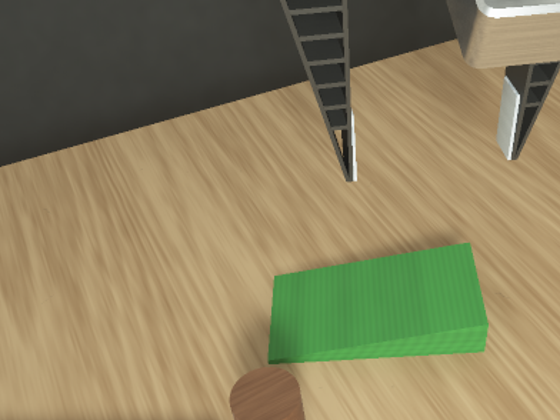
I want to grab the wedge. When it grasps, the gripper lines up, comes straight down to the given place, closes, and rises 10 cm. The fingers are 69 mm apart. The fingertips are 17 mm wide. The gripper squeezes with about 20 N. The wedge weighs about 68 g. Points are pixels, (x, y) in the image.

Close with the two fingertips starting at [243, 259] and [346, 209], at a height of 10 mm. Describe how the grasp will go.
The fingers miss it, and close on air.
